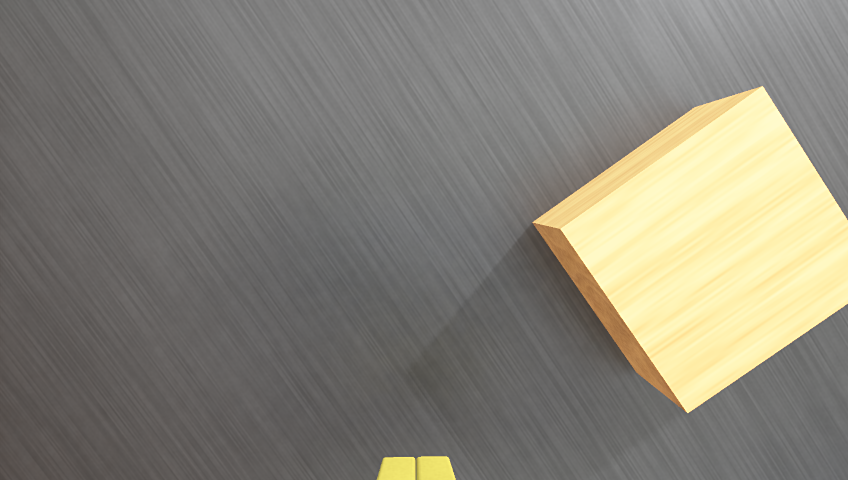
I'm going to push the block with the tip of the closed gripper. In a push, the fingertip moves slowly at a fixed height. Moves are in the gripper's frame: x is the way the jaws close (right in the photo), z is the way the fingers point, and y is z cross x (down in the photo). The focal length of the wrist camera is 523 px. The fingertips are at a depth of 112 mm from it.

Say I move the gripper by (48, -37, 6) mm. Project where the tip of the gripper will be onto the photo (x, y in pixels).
(645, 292)

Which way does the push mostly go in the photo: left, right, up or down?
right

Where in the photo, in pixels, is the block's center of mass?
(691, 247)

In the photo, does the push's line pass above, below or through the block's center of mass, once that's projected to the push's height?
Through it

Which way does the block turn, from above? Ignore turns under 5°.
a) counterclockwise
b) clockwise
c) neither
c
